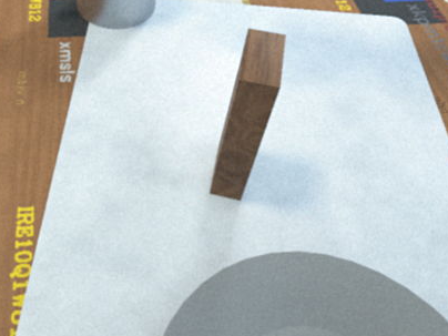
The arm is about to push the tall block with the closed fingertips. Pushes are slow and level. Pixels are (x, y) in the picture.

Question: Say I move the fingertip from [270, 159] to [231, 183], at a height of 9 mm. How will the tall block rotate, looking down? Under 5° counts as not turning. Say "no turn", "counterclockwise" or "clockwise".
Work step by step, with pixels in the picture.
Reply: In the picture, it goes mostly left.
The center of mass is at [244, 121]. Projected to the push's height, it's at [231, 164].
The push's line passes below the center of mass.
Pushing left, below the center of mass, turns it clockwise.
Answer: clockwise
